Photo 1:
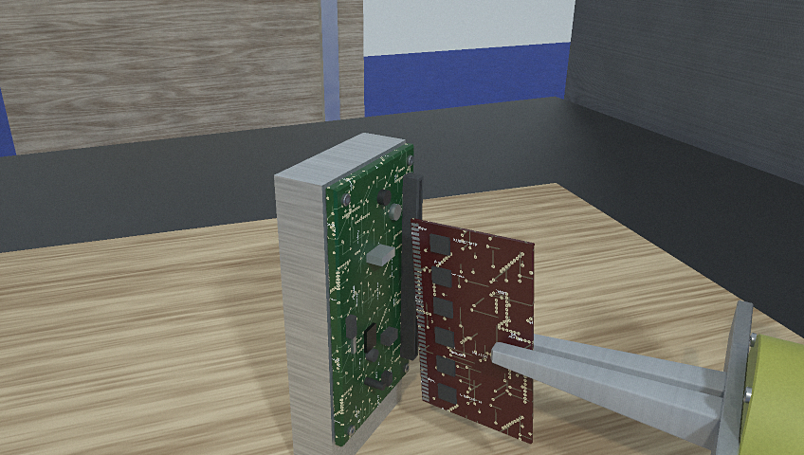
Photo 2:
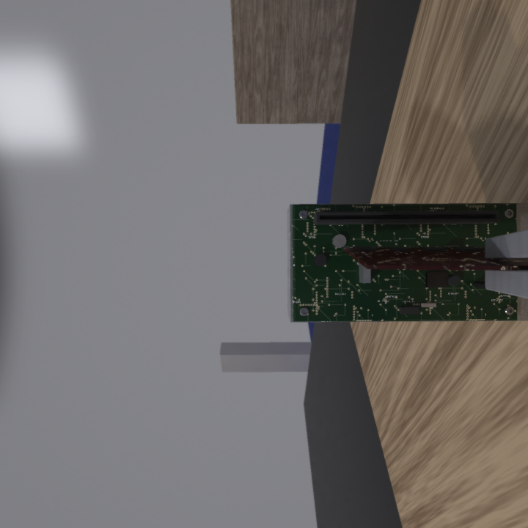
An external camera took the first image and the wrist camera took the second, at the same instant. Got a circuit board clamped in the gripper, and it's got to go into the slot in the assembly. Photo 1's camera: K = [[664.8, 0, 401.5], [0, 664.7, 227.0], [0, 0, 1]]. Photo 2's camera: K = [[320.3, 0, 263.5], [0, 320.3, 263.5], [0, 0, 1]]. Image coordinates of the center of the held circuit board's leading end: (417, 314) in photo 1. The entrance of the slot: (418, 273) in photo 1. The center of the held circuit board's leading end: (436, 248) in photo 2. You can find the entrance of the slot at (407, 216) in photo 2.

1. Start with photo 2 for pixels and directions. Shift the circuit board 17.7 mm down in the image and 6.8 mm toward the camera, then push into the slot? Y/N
No. That move goes the wrong way. Tilt the circuit board's tail end 7.9 degrees up in the image and 7.3 degrees away from the camera, pivoting on its leading end. Move the circuit board 17.7 mm up in the image and 6.8 mm toward the camera. Then slide it straight in.
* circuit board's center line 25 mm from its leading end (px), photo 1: (467, 329)
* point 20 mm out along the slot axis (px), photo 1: (459, 284)
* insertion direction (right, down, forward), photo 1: [-0.88, -0.21, 0.42]
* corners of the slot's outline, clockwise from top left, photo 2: (322, 215), (493, 214), (493, 218), (322, 219)
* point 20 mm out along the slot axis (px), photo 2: (428, 210)
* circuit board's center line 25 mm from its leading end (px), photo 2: (464, 255)
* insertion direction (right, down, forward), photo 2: [0.00, 0.00, 1.00]
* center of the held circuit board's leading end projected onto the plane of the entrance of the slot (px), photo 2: (428, 249)
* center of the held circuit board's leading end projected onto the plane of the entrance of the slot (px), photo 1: (400, 309)
